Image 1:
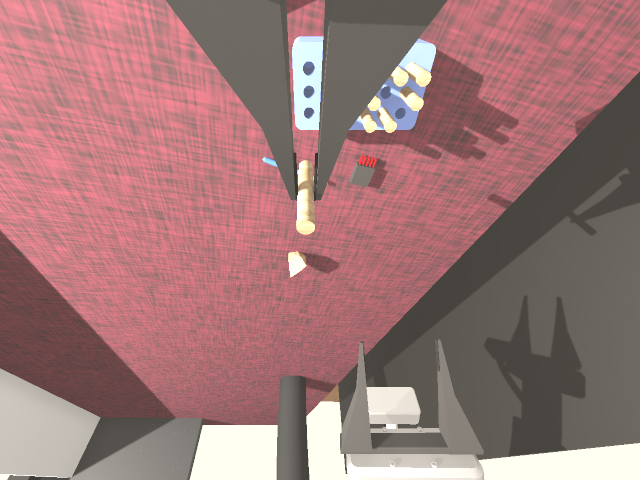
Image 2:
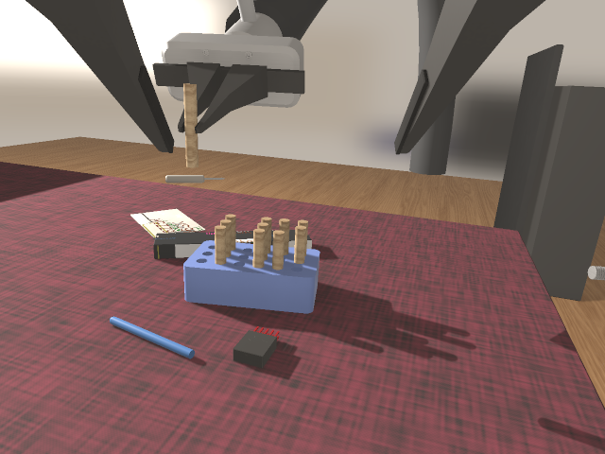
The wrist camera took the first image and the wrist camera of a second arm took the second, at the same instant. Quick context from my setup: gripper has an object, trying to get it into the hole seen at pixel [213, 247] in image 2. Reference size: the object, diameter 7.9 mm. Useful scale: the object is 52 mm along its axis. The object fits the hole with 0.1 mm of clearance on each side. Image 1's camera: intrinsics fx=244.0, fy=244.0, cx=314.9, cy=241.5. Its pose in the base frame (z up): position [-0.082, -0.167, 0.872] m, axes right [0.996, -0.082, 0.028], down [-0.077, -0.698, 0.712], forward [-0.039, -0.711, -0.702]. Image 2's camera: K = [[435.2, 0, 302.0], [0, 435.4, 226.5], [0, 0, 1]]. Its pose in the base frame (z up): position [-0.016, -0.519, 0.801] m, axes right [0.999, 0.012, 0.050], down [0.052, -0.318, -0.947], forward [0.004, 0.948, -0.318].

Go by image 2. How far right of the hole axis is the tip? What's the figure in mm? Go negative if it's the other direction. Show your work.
Tip at (192, 166), hole at (213, 247)
Gap along the axis ≈ 69.6 mm
Pushed straight in, it lands at (195, 263)
Its miss has a component of 18.4 px left
Scale that way ≈ 1.37 px/mm
Offset = 18.4 / 1.37 = 13.4 mm
=> -13.4
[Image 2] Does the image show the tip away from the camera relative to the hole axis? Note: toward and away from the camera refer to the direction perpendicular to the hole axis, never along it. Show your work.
Tip at (192, 166), hole at (213, 247)
Gap along the axis ≈ 69.6 mm
Pushed straight in, it lands at (195, 263)
Its miss has a component of 16.0 px toward the camera
Scale that way ≈ 0.51 px/mm
Offset = 16.0 / 0.51 = 31.4 mm
=> no
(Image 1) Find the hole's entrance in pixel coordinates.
(308, 68)
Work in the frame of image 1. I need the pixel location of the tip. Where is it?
(305, 166)
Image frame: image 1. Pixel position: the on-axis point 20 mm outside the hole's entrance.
(309, 75)
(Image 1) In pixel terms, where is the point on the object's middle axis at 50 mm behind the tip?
(305, 225)
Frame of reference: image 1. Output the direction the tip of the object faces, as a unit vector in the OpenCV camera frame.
[-0.03, -0.71, 0.70]
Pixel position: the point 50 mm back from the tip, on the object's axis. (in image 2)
(190, 86)
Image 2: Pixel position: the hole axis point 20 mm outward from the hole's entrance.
(213, 222)
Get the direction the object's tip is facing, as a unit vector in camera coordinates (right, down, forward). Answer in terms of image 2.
[-0.05, 0.95, 0.32]
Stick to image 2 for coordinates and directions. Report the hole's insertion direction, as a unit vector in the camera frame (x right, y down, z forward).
[-0.05, 0.95, 0.32]
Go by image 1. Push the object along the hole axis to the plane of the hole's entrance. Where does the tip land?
(305, 122)
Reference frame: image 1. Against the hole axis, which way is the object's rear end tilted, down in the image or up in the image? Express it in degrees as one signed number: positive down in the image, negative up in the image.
0
